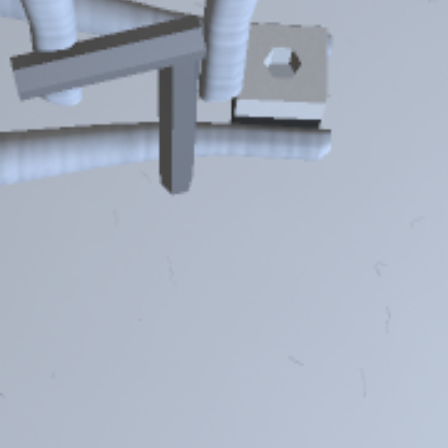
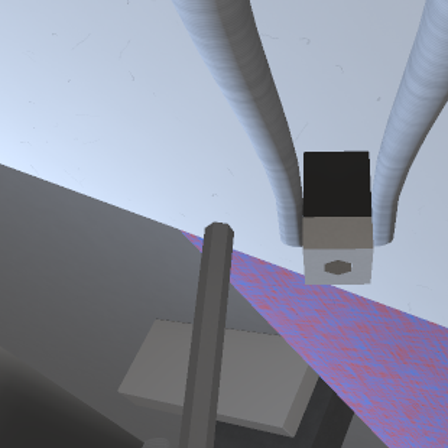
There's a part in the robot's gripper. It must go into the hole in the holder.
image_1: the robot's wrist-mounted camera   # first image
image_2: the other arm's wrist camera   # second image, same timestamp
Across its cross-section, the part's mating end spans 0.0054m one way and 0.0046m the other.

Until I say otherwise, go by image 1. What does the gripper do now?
Turn the part 17 degrees clockwise, as seen from its back end. Shift the part 14 mm right and 23 mm farther from the camera. Then push it straight in.

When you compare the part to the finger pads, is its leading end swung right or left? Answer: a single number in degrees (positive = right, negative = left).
+1
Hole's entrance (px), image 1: (282,62)
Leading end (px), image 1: (176,180)
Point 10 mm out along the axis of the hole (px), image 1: (288,37)
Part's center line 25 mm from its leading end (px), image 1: (177,128)
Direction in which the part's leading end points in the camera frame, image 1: [0.02, 0.33, 0.94]
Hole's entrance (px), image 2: (338,267)
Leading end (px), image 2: (219,228)
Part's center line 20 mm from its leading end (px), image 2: (209,328)
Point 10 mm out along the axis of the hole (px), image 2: (338,312)
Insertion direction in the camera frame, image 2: [-0.01, -0.87, 0.50]
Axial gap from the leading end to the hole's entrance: 1 mm
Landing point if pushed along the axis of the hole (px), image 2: (220,224)
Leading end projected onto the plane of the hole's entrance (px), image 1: (176,182)
